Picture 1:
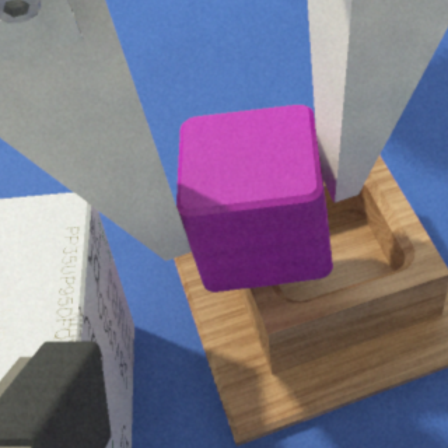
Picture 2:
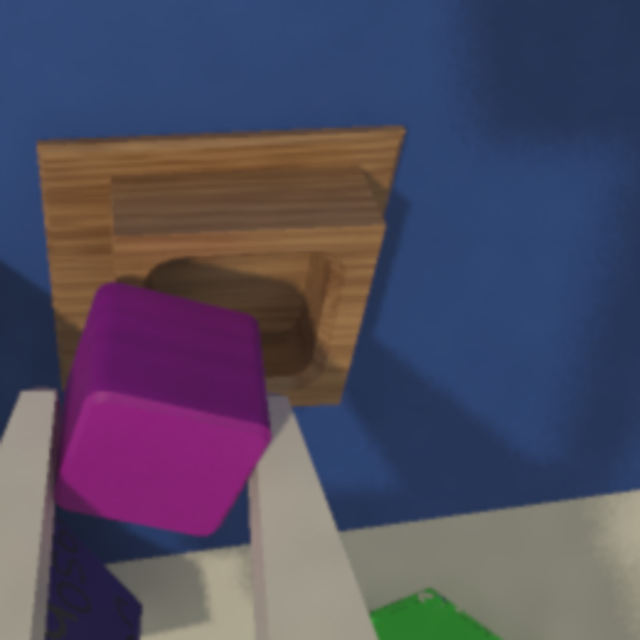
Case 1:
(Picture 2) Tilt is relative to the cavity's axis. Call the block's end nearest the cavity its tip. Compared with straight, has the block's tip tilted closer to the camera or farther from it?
Farther from the camera.
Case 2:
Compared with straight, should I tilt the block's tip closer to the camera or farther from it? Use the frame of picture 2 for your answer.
Closer to the camera.
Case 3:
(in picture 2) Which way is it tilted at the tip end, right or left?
right
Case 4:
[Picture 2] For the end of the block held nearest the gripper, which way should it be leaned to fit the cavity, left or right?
right
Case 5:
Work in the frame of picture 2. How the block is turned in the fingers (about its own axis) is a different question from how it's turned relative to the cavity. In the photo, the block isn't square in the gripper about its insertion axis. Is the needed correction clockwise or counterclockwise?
Counterclockwise
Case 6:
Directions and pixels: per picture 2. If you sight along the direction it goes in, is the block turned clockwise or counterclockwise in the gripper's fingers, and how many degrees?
Clockwise, 16.0 degrees
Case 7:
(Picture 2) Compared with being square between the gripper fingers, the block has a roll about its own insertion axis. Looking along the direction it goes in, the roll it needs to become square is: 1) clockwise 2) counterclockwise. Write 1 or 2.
2
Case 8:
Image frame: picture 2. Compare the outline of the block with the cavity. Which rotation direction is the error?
Clockwise
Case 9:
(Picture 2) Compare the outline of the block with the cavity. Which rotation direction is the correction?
Counterclockwise
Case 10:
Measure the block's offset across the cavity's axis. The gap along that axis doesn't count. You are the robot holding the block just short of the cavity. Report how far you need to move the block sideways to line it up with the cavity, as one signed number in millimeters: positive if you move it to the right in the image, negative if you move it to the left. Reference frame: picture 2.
+13 mm
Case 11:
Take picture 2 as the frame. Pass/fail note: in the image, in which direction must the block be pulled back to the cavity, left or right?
Right
